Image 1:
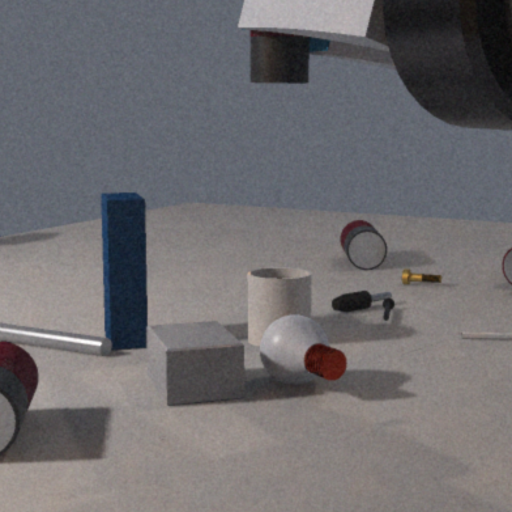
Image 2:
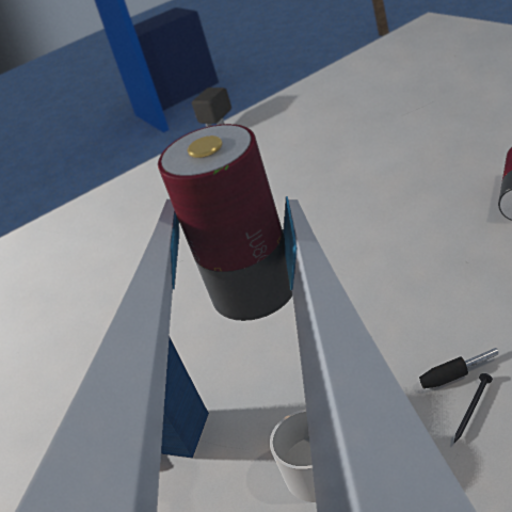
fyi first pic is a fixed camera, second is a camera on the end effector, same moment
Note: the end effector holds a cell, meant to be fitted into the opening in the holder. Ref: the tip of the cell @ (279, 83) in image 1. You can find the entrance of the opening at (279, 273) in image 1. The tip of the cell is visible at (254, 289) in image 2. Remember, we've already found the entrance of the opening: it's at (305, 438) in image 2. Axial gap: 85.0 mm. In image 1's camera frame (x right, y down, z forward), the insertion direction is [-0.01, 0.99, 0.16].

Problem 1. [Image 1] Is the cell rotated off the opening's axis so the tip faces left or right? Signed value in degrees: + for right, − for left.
0
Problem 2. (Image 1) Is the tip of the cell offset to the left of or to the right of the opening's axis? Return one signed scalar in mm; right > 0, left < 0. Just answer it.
0.0
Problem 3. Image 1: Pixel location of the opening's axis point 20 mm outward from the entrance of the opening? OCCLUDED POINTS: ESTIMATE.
(279, 229)
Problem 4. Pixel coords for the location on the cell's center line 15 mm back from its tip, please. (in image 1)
(279, 48)
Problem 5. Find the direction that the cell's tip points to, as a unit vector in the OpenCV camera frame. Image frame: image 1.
[-0.01, 0.99, 0.17]
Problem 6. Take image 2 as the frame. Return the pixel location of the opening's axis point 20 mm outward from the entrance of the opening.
(296, 410)
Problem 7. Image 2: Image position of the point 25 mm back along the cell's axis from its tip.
(231, 225)
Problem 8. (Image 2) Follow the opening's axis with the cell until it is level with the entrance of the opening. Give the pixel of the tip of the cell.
(305, 438)
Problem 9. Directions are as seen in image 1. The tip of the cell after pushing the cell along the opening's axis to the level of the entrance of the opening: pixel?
(279, 273)
